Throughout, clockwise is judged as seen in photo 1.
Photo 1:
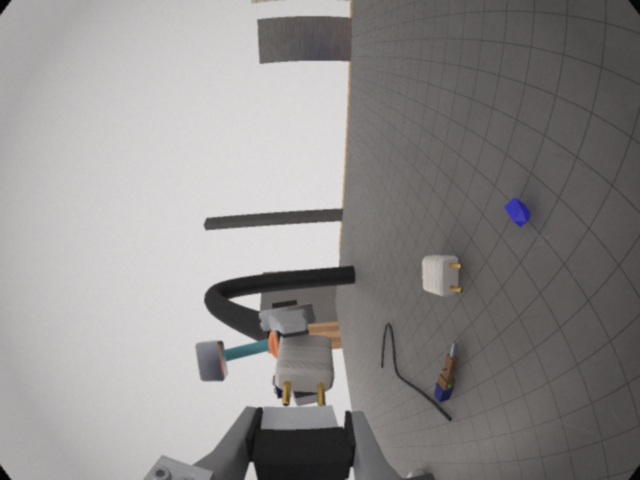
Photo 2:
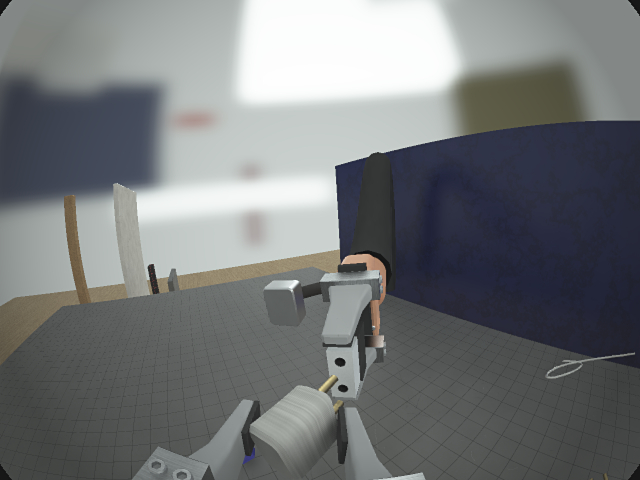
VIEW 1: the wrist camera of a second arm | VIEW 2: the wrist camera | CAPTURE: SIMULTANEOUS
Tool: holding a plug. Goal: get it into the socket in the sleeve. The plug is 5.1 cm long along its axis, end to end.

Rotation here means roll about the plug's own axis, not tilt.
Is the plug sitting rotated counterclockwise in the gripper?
No
